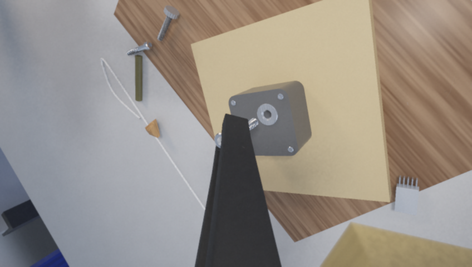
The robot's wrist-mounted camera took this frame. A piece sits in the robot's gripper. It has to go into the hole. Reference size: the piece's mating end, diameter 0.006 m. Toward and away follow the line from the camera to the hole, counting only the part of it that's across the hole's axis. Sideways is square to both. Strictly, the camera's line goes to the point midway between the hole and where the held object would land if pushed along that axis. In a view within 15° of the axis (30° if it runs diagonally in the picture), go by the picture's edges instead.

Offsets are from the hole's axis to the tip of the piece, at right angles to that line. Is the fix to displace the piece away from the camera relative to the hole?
Yes

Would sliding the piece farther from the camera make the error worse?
No

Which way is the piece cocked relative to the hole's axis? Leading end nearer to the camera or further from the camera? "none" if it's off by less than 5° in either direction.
none

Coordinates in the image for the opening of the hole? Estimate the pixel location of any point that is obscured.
(266, 114)

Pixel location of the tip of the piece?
(254, 122)

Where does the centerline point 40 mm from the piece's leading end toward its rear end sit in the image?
(221, 141)

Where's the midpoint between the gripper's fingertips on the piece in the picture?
(231, 132)

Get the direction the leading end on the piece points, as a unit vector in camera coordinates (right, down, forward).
[0.51, -0.28, 0.81]

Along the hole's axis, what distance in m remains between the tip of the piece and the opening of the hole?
0.0208 m

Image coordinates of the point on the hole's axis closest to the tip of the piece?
(252, 123)

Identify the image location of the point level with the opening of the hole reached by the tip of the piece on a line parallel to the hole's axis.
(268, 113)

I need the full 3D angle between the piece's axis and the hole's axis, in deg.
4.0°
